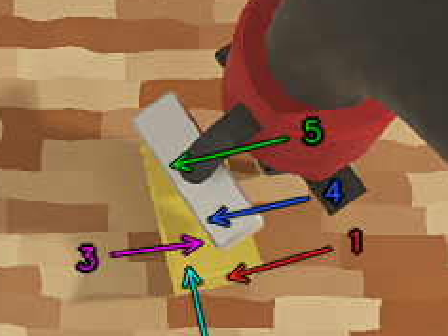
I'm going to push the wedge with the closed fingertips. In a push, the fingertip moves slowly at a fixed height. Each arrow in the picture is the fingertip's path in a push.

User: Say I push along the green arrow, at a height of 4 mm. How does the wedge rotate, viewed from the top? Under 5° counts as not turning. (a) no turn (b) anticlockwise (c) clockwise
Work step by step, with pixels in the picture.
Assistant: The push goes from [286, 138] to [173, 165].
In the picture, it goes mostly left.
The center of mass is at [203, 229].
The push's line passes above the center of mass.
Pushing left, above the center of mass, turns it counterclockwise.
Answer: b
